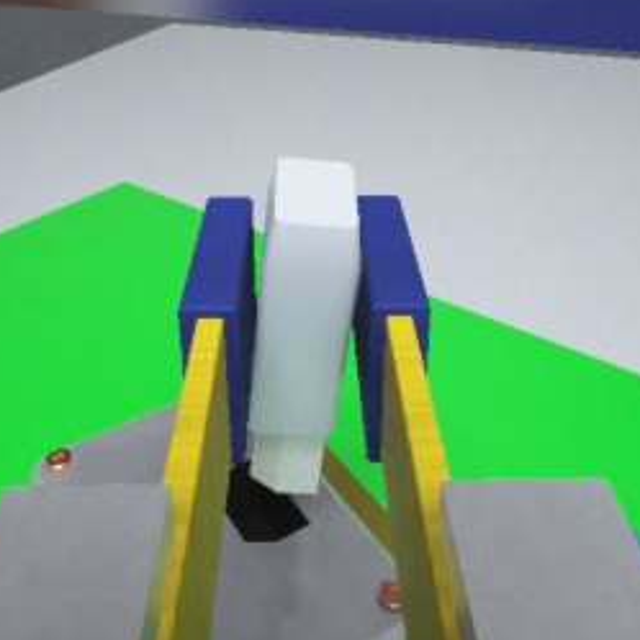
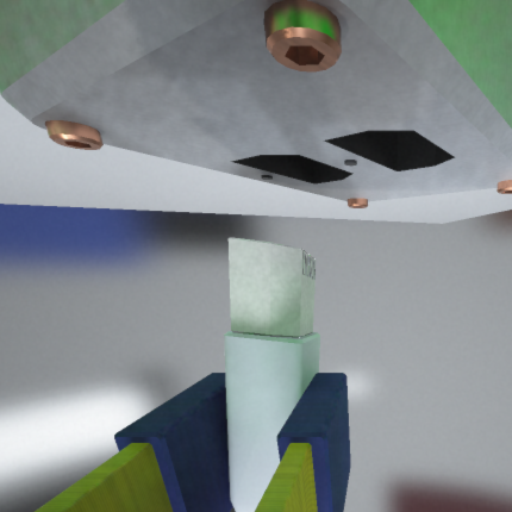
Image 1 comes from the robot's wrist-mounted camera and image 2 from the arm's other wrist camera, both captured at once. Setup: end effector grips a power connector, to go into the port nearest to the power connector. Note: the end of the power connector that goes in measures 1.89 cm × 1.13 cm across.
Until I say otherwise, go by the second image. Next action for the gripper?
Swing the power connector's tail end 7° to the right and 5° further from the camera, pivoting on its tip. Turn it 32° anticlockwise, as seen from its tail end. Move the power connector 5.2 mm to the right and 1.7 mm nearer to the camera. Then push it straight in.
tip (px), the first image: (284, 447)
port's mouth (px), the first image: (255, 501)
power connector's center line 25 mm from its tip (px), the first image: (297, 341)
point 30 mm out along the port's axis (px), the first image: (249, 368)
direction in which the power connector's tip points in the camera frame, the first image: [-0.10, 0.88, 0.47]
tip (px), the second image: (279, 250)
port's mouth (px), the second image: (302, 169)
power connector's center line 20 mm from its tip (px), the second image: (278, 358)
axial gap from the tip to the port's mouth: 12.2 mm
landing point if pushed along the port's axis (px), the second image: (270, 170)
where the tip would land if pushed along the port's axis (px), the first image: (285, 498)

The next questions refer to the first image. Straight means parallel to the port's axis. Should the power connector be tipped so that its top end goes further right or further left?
left

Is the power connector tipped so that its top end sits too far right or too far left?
right
